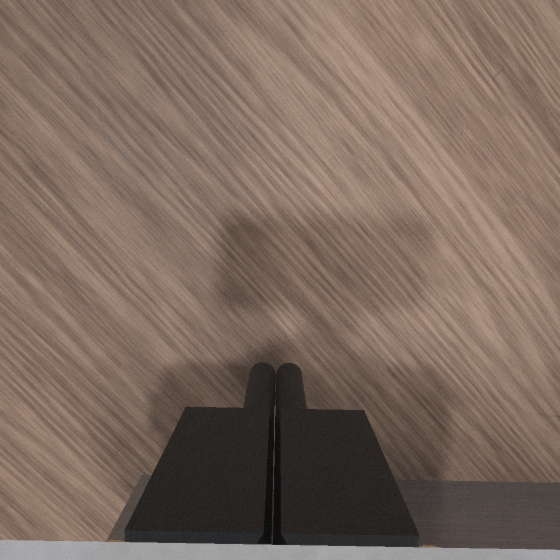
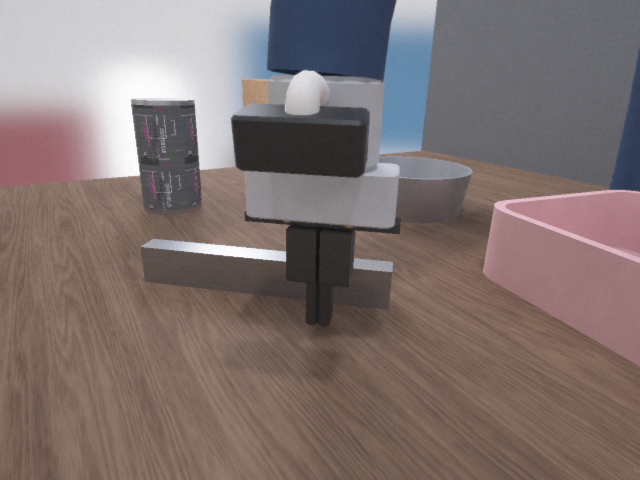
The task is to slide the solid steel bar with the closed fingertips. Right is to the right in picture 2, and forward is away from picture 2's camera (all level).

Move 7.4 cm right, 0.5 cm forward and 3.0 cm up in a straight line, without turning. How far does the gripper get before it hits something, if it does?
All the way
